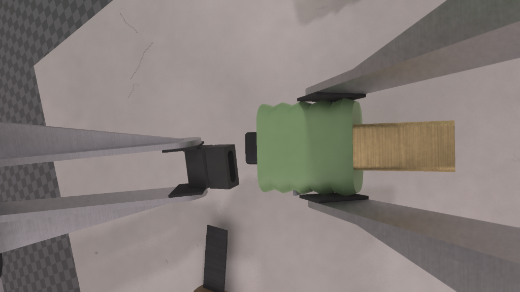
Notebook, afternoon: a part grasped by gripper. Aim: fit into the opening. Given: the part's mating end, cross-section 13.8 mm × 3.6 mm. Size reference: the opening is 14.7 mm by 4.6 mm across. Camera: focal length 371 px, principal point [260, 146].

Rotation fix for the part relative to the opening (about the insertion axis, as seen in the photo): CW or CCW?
CCW
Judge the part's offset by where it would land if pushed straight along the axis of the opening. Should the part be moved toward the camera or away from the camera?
away from the camera
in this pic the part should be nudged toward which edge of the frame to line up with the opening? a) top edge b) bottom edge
b
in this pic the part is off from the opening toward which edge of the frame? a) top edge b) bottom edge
a
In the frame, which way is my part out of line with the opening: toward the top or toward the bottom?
top
